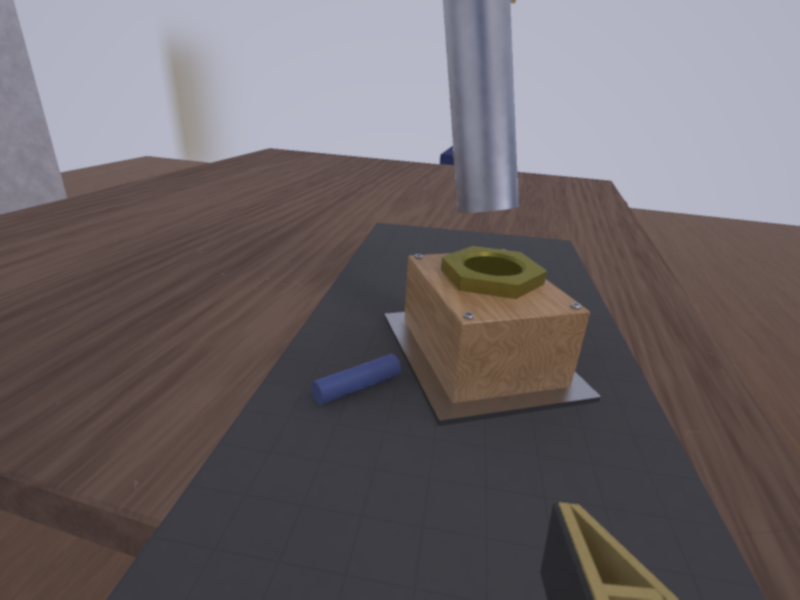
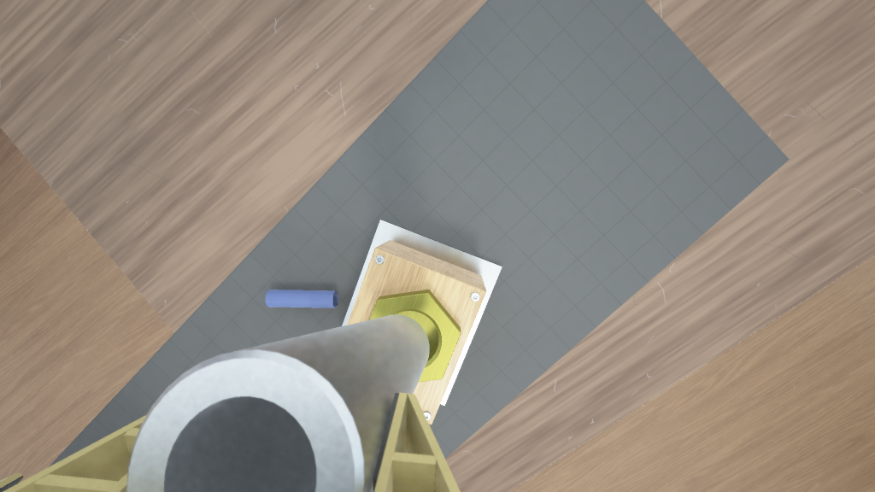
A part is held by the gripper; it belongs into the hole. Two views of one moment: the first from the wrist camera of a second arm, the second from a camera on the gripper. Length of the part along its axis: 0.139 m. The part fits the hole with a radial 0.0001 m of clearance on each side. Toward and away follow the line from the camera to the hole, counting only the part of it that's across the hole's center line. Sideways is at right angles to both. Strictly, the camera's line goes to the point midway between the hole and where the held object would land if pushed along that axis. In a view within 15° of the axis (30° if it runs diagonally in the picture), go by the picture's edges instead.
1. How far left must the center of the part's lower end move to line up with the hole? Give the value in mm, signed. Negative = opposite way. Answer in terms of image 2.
-5.4
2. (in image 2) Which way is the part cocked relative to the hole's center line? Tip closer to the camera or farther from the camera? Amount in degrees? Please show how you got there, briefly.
Tip at (395, 348)
50 mm back along its center line: (374, 366)
If it were straight, that would be at (373, 401)
The difference has a component of 30.5 px closer to the camera
At about 2.47 px/mm, that's 30.5 / 2.47 = 12.3 mm
Its back end leans asin(12.3 / 50) = 14° that way, so its tip points farther from the camera
Answer: 14° farther
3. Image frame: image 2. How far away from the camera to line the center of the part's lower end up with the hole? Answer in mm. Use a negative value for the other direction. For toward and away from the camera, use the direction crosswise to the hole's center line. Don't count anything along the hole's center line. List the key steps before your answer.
Image 2: tip at (395, 348), hole at (409, 340)
Image 1: tip at (487, 209), hole at (493, 263)
Let g be the gap along the axis, d the offset away from image 2's camera, and s the offset to the right in image 2
s ≈ -5.4 mm
In image 2 it looks 6.3 mm out along the axis: 0.38 g + 0.92 d + 0.03 s = 6.3
In image 1 it looks 30.5 mm out along the axis: 0.94 g - 0.31 d + 0.17 s = 30.5
Solving: g = 31.5 mm, d = -6.0 mm
Answer: 6.0
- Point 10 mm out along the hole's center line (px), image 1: (495, 247)
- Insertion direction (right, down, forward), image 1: [-0.04, 0.90, 0.44]
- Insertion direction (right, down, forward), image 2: [0.06, -0.12, 0.99]
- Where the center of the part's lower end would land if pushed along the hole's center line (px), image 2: (404, 328)
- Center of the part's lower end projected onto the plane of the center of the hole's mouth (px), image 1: (480, 260)
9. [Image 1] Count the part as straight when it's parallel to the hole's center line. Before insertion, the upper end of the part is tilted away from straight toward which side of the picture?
Left
